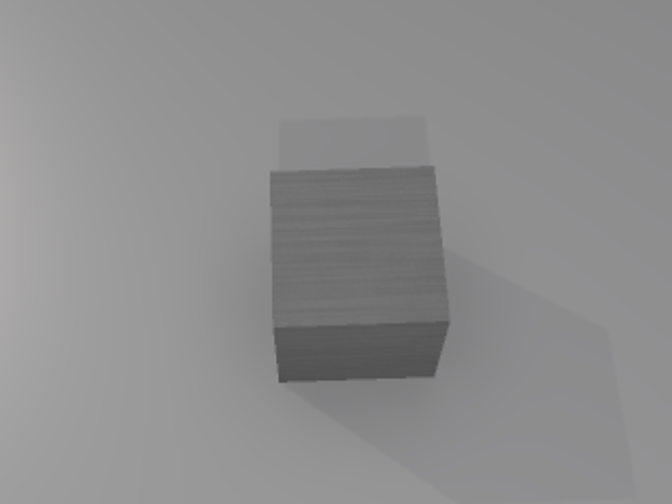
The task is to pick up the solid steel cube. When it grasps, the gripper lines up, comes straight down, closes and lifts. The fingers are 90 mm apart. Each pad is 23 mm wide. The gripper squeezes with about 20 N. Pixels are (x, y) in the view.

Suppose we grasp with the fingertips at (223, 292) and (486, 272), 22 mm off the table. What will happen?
It's held firmly, and lifts cleanly.
